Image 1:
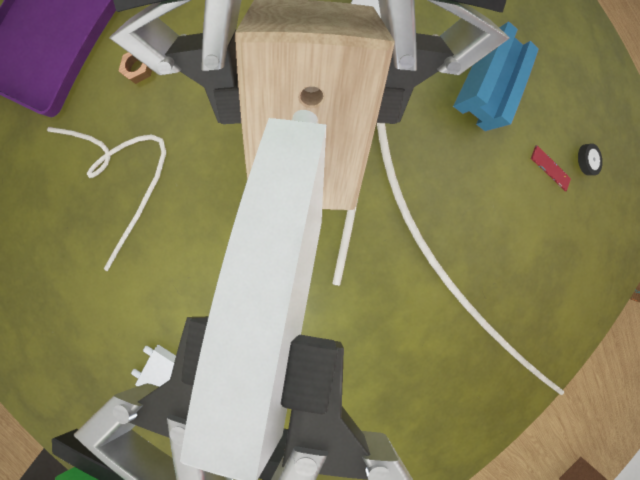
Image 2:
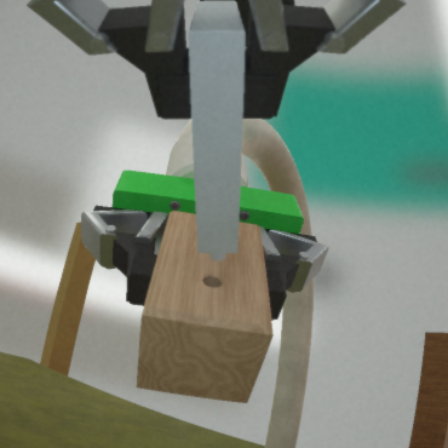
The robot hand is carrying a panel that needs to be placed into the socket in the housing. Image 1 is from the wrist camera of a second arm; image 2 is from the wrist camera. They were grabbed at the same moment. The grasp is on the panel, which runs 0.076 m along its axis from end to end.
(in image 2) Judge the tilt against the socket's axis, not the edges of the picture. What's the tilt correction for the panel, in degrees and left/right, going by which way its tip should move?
9.0° left
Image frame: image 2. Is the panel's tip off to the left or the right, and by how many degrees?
The right, 9.0°
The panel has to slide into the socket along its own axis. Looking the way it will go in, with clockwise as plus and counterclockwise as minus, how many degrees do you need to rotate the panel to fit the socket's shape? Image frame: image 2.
+2.7°
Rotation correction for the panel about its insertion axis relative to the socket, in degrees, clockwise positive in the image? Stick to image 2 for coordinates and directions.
+2.7
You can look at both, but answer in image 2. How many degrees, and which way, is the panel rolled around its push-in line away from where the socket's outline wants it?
2.7° counterclockwise.
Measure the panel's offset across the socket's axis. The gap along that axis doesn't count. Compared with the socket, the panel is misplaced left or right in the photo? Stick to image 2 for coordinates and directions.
Left
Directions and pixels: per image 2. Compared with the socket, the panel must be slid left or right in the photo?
Right
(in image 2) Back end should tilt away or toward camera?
away
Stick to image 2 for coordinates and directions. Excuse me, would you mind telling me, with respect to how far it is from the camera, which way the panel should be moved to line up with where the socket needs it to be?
Nearer the camera
